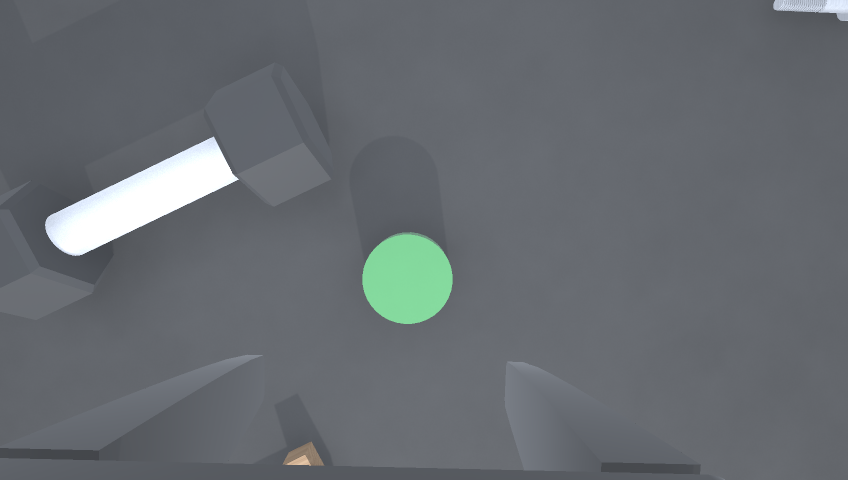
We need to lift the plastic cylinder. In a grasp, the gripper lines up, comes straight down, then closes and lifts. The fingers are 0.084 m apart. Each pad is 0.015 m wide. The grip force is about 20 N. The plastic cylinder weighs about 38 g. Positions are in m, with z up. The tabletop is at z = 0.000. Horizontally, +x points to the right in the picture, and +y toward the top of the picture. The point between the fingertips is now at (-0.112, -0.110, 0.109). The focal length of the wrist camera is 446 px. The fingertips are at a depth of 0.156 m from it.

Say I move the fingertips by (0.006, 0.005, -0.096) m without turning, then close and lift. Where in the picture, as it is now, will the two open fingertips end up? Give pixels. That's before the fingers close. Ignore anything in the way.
(334, 302) and (483, 307)

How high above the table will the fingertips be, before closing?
0.013 m

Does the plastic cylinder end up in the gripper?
Yes
